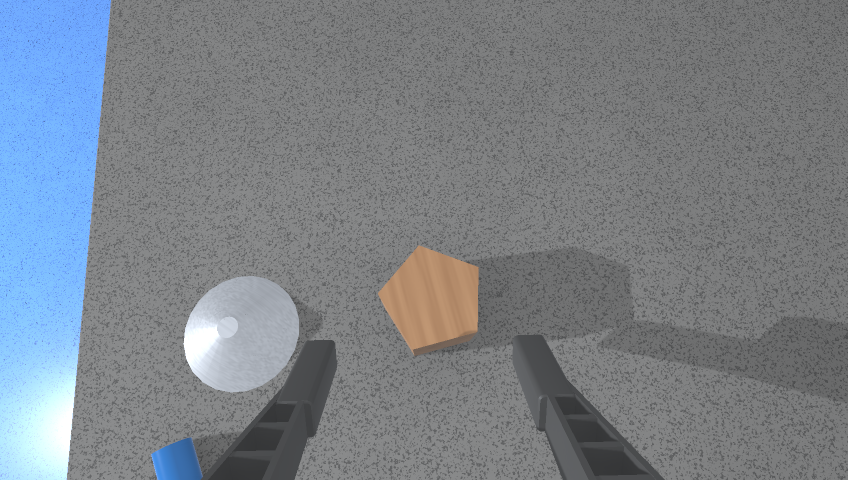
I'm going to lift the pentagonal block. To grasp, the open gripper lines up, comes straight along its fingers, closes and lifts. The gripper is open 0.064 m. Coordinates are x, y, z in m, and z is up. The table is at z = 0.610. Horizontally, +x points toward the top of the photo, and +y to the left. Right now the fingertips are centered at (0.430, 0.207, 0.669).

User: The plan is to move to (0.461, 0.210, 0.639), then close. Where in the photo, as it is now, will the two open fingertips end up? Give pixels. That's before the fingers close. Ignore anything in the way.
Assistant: (347, 289) and (488, 286)

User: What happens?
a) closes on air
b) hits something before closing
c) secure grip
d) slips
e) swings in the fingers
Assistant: c

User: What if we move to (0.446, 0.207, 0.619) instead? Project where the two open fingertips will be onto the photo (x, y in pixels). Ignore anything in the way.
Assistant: (358, 329) and (490, 326)

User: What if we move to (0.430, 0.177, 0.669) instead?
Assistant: (419, 354) and (595, 350)
